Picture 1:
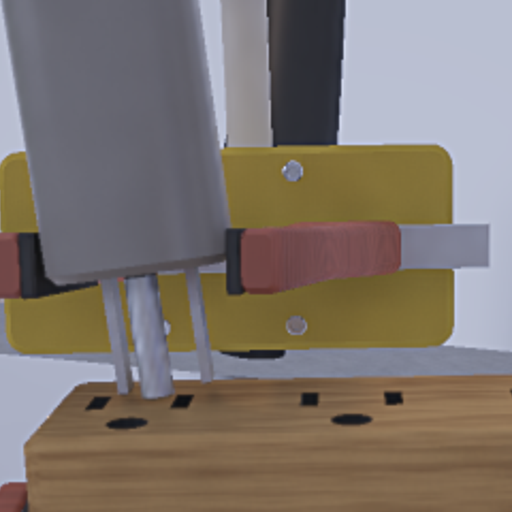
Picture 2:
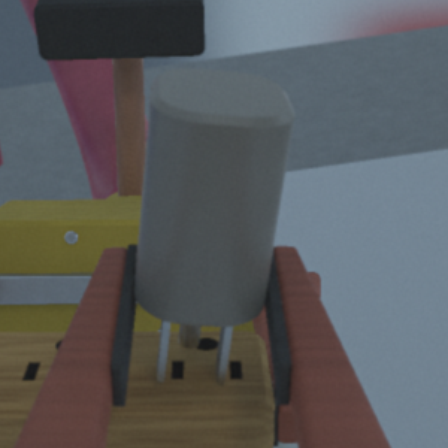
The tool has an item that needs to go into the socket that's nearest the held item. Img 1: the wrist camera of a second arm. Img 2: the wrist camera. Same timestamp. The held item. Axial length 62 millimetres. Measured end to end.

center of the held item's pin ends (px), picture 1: (163, 392)
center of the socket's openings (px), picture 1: (134, 411)
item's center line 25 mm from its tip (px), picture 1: (138, 226)
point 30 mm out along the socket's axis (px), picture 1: (120, 207)
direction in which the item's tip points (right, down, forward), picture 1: [0.13, 0.98, 0.13]
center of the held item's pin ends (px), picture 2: (189, 360)
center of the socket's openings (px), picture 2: (206, 357)
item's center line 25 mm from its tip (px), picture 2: (201, 262)
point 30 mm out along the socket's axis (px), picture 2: (205, 233)
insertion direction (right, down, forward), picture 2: [0.01, 0.95, 0.31]
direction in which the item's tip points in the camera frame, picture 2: [-0.10, 0.91, 0.41]
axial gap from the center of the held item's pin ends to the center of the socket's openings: 1.8 mm
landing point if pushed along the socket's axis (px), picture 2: (189, 367)
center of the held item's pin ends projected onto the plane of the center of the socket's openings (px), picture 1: (164, 403)
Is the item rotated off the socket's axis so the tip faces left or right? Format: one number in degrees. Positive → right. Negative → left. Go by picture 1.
5.2
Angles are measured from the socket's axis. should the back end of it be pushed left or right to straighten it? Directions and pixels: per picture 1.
right
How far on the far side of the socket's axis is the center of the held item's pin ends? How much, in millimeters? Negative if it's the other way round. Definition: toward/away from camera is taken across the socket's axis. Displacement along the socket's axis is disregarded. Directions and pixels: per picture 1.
3.3
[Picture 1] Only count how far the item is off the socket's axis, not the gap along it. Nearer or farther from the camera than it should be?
farther
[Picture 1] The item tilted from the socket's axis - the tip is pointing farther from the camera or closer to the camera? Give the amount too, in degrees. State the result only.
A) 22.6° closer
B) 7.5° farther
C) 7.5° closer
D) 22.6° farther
C
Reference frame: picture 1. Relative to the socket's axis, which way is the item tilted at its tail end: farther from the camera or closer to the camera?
farther
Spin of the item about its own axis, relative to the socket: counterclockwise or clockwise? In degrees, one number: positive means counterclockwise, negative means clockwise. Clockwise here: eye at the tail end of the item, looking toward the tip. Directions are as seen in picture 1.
2.7
